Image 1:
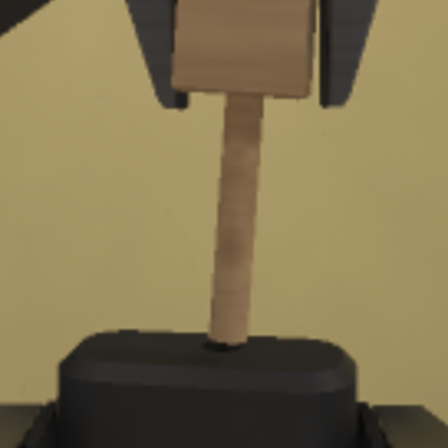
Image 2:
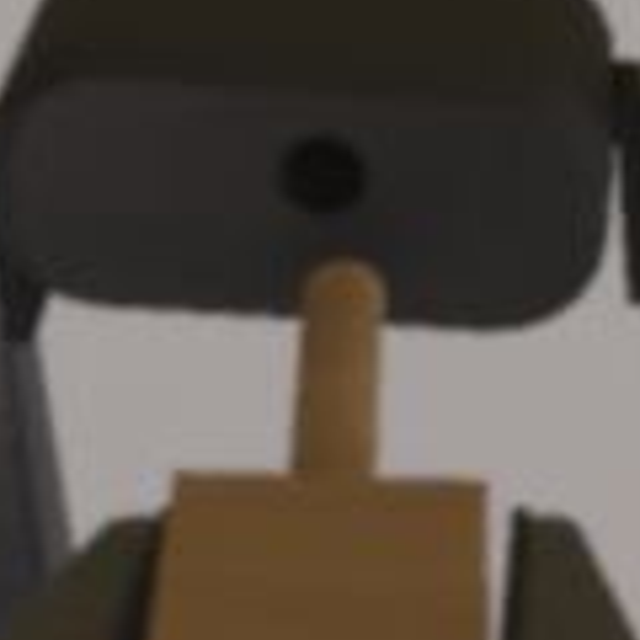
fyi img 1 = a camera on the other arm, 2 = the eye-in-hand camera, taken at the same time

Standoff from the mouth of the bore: 2.8 mm
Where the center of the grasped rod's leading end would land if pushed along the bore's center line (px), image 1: x=228, y=361
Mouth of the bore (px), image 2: x=322, y=175
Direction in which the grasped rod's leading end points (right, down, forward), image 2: [-0.08, -0.35, 0.93]
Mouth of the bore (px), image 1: x=221, y=345
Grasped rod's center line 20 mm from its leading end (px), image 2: x=331, y=490
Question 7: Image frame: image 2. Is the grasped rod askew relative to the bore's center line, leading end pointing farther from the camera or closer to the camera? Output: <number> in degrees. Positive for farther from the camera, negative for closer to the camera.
+1
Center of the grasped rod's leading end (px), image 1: x=228, y=337
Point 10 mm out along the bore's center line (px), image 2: x=304, y=261
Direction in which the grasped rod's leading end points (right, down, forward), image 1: [-0.07, 1.00, -0.01]
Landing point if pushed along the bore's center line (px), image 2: x=347, y=270
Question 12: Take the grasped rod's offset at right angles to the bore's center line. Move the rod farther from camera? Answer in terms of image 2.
No
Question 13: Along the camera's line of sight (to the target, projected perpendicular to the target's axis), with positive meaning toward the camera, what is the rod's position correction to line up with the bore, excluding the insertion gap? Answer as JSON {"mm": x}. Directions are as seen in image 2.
{"mm": 6.0}
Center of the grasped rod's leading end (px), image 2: x=343, y=294
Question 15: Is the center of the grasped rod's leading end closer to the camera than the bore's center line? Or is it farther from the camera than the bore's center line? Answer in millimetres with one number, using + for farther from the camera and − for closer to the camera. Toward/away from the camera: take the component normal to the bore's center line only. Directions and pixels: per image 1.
-6.4
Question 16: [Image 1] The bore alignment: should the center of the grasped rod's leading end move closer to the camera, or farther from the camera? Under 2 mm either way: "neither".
Farther
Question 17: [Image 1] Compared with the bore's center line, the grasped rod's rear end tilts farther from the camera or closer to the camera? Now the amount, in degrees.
0°
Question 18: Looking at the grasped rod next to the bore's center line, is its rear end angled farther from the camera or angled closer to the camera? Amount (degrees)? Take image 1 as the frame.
0°
